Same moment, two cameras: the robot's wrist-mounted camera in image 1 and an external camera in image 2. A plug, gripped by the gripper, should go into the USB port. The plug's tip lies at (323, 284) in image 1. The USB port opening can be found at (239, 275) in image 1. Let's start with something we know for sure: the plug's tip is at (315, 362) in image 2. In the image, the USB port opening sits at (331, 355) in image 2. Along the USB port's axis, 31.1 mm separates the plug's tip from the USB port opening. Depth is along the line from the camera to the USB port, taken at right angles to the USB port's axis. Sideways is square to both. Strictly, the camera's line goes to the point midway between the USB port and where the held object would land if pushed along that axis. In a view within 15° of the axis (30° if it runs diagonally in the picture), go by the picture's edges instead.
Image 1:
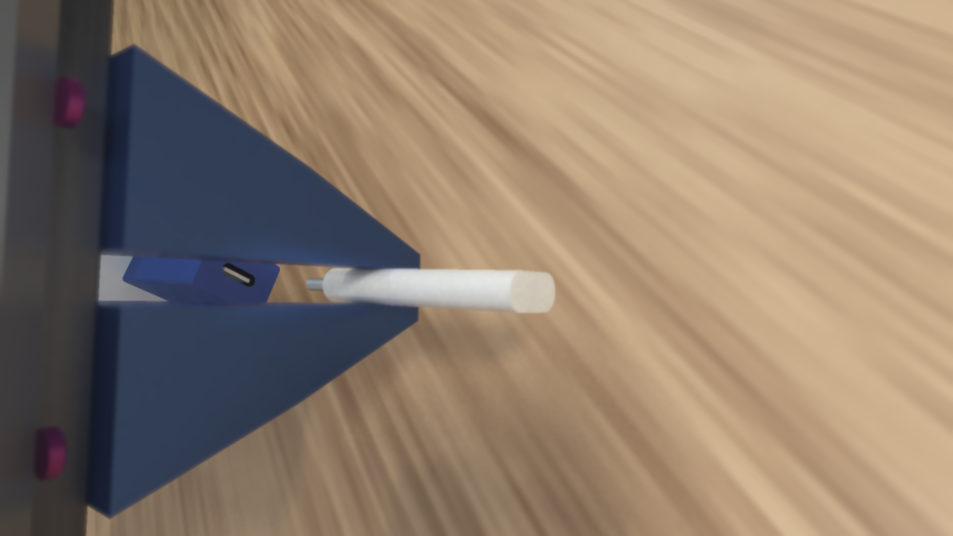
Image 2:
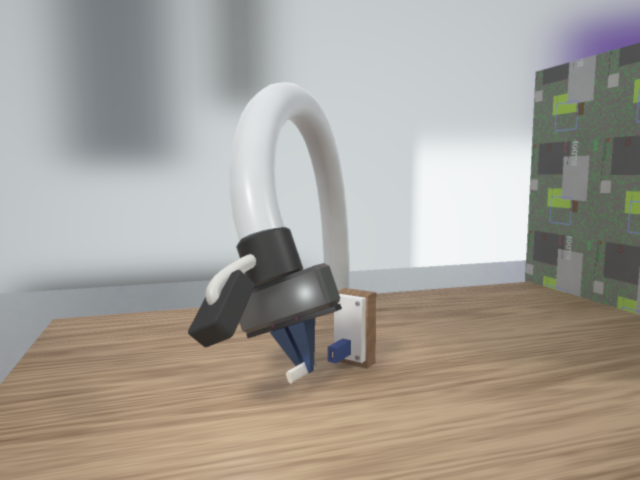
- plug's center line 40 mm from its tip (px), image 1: (493, 290)
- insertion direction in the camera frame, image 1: [-0.79, -0.01, 0.61]
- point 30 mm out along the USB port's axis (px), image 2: (317, 363)
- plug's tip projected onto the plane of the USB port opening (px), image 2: (330, 353)
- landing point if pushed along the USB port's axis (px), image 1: (232, 280)
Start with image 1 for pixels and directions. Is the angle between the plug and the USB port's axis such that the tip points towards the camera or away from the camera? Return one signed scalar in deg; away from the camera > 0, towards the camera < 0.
0
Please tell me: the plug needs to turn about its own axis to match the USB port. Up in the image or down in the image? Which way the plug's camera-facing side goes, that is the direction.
up
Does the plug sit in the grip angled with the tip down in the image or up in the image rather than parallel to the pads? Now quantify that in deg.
0°
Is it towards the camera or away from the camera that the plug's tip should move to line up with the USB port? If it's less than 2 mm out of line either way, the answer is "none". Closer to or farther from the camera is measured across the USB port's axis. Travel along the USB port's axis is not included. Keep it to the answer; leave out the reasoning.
none
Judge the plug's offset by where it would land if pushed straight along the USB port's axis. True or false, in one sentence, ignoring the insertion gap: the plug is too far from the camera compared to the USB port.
False, it is not too far from the camera.
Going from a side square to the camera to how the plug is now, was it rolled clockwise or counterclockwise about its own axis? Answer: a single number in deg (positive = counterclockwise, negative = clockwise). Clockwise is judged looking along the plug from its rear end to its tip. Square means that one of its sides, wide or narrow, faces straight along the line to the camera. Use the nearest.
0
